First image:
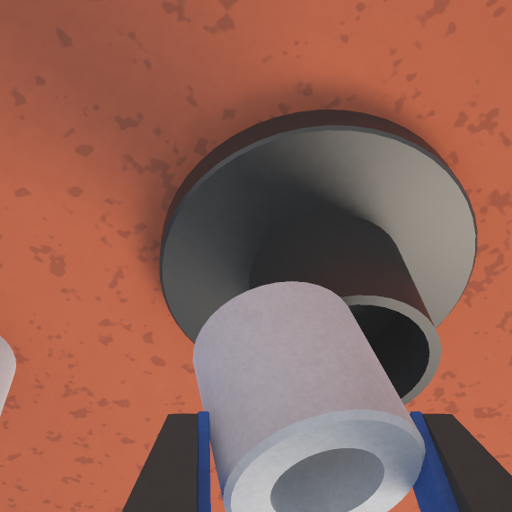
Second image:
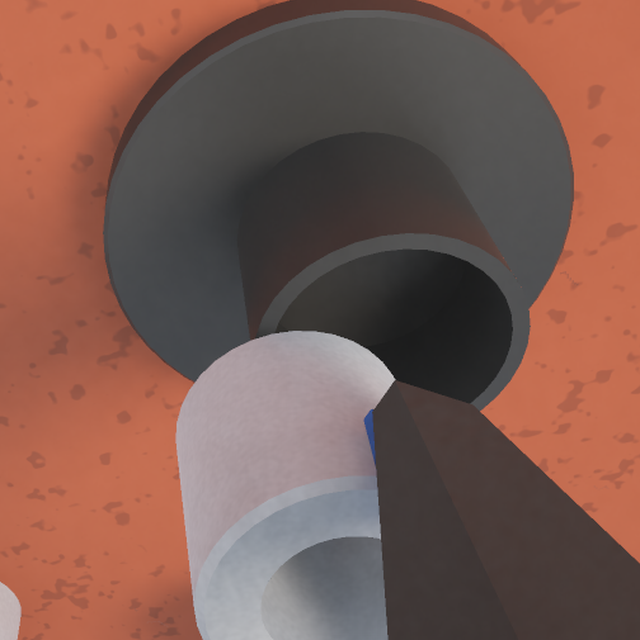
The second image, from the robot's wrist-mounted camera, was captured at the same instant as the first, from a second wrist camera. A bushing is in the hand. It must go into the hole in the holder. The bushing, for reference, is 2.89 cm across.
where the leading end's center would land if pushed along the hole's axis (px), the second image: (288, 417)

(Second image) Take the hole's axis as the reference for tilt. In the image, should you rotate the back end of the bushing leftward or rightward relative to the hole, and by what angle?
Leftward, 5°

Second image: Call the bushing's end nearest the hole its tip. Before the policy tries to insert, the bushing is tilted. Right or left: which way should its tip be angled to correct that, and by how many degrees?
Right, 5 degrees
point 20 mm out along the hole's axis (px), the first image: (374, 458)
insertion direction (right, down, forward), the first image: [-0.01, -0.58, 0.82]
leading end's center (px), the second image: (290, 431)
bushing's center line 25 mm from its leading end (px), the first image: (321, 471)
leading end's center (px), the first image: (274, 347)
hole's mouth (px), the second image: (390, 350)
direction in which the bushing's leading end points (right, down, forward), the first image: [-0.17, -0.56, 0.81]

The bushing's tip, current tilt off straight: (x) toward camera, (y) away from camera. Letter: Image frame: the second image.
y

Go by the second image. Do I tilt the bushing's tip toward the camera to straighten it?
Yes.
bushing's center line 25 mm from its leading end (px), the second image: (337, 581)

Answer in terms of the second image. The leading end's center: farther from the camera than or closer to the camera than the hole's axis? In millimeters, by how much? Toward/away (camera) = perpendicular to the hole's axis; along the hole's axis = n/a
farther, 7 mm

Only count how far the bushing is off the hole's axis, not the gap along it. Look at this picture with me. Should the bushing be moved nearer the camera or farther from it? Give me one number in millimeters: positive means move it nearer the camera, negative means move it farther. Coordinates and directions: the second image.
+7 mm
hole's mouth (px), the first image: (348, 365)

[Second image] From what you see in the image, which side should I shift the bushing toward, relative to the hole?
The right
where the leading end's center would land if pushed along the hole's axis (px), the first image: (273, 337)
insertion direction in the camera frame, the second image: [-0.03, -0.57, 0.82]
